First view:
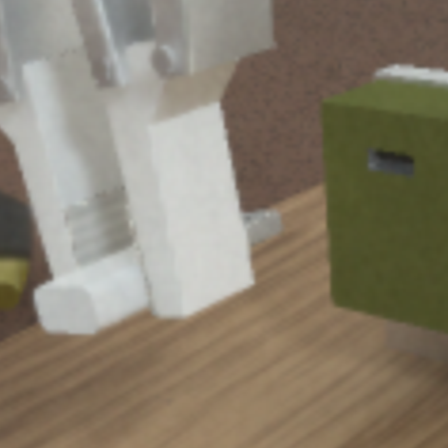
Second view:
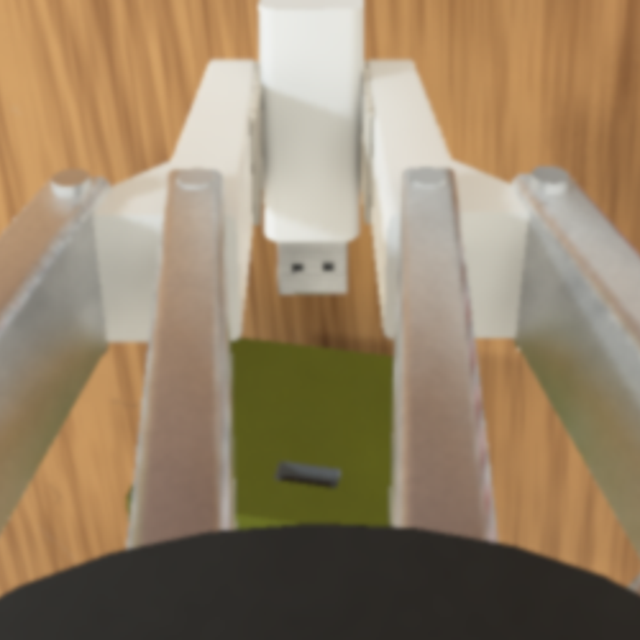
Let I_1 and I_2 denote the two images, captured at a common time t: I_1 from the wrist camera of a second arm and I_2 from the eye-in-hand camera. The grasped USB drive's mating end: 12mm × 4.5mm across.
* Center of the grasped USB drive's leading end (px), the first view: [259, 222]
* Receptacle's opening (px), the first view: [390, 162]
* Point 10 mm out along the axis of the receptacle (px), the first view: [363, 174]
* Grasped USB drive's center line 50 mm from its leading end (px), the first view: [78, 304]
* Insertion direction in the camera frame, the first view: [0.62, -0.31, 0.72]
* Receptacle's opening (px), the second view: [307, 474]
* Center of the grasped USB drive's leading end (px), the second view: [312, 287]
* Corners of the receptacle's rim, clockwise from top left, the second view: [279, 461], [341, 469], [336, 488], [273, 479]
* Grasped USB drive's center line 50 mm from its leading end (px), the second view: [311, 20]
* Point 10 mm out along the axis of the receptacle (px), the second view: [307, 435]
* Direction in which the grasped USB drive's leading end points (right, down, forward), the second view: [-0.01, 0.91, 0.42]
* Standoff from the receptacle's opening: 43.7 mm
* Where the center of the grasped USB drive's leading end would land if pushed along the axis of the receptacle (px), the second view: [313, 472]
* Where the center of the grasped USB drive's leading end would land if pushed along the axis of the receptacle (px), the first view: [386, 164]
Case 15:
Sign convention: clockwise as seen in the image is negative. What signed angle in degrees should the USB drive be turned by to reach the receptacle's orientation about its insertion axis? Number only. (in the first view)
-11.7
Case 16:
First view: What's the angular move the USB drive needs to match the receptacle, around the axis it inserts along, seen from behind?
11.7 degrees clockwise
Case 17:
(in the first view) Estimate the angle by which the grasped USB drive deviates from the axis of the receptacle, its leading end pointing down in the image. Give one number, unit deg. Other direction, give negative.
0.0
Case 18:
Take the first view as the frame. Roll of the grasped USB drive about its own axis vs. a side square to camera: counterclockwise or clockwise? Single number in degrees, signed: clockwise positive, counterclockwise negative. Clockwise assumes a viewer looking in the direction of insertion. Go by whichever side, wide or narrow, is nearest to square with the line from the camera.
15.7
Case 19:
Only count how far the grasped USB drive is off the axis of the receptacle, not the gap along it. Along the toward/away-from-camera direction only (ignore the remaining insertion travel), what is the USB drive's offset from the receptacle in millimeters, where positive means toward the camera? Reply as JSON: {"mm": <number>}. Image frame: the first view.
{"mm": -1.2}
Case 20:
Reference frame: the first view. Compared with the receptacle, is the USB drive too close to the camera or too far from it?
Too far
